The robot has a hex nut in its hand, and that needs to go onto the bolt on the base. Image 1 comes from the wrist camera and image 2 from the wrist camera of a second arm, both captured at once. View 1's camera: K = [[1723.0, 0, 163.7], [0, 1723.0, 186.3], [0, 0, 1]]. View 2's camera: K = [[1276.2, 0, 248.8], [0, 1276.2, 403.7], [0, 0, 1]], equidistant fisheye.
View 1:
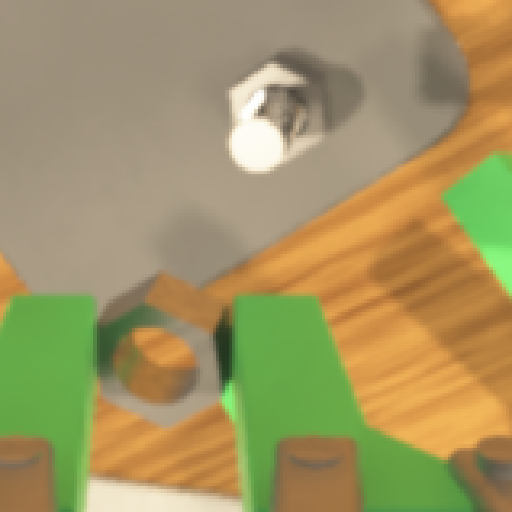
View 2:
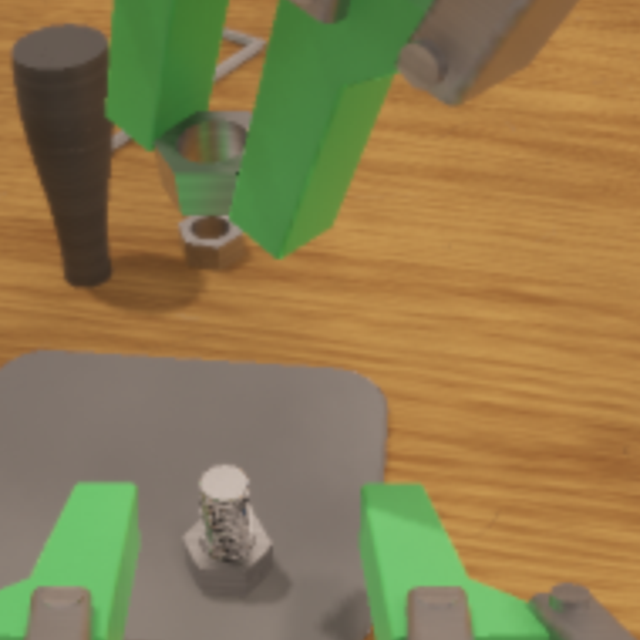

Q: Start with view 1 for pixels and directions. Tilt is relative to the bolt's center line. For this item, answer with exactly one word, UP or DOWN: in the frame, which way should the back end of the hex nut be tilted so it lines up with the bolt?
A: UP
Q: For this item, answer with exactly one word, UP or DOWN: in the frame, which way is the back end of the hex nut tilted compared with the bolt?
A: DOWN
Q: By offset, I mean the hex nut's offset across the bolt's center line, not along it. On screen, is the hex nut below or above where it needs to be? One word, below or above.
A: below
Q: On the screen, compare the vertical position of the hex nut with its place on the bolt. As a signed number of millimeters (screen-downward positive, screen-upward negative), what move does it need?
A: -0.9 mm
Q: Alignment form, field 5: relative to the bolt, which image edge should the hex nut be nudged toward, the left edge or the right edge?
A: Left edge
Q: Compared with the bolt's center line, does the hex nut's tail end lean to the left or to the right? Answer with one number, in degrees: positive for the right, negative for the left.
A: -0.5
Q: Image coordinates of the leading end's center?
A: [173, 332]
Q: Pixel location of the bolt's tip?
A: [256, 145]
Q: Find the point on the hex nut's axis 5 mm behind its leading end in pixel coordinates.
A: [160, 357]
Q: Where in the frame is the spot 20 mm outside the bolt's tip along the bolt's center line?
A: [223, 197]
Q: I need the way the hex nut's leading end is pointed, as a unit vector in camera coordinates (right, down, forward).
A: [0.26, -0.43, 0.86]
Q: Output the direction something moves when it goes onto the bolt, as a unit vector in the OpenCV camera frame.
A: [0.25, -0.34, 0.91]
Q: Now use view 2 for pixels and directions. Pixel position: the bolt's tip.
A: [223, 482]
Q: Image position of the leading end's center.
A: [219, 184]
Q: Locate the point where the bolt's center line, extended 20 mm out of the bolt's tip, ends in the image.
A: [218, 389]
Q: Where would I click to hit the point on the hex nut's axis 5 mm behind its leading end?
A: [214, 152]
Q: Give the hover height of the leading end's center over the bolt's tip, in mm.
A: 57.5 mm
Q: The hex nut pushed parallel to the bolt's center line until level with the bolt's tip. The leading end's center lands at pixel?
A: [233, 495]
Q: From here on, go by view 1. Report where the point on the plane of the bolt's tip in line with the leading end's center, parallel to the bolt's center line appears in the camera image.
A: [279, 154]
